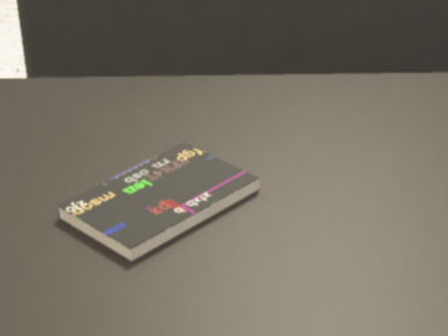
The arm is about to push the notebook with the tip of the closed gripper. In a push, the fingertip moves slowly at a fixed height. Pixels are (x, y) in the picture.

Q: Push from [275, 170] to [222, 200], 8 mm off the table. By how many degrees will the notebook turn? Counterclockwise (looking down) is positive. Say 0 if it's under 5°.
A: -16
